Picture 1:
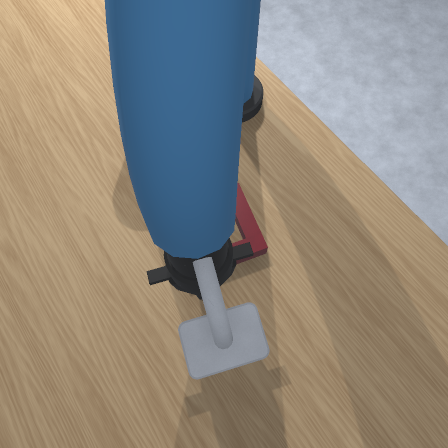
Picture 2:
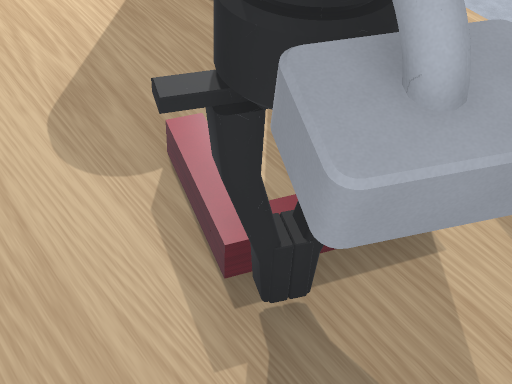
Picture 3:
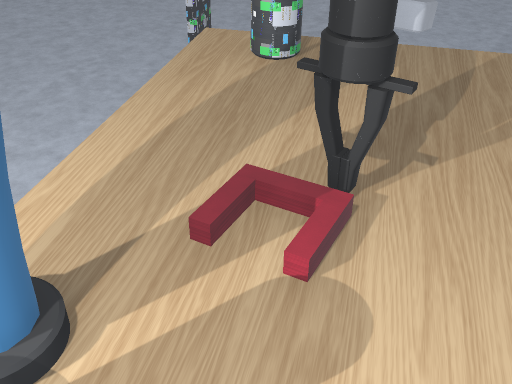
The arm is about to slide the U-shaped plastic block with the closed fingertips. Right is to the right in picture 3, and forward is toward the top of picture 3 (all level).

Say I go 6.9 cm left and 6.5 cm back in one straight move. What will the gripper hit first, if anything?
The U-shaped plastic block
